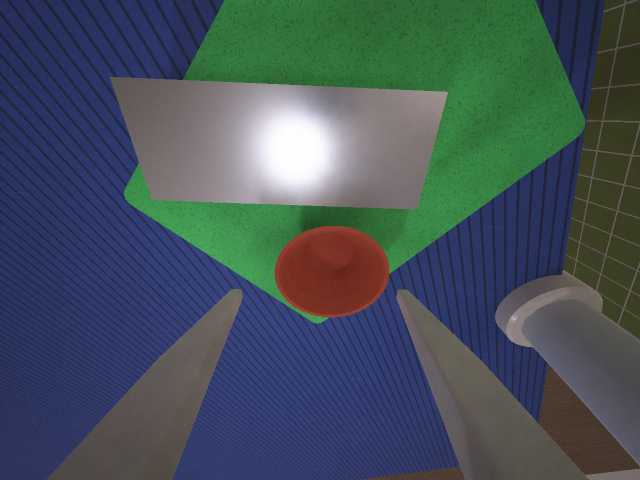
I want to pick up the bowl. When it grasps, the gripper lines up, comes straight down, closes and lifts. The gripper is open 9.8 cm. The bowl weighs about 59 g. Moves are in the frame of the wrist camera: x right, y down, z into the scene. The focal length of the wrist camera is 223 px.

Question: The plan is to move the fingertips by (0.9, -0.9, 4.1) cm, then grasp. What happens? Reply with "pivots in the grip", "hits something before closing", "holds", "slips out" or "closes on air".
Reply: holds
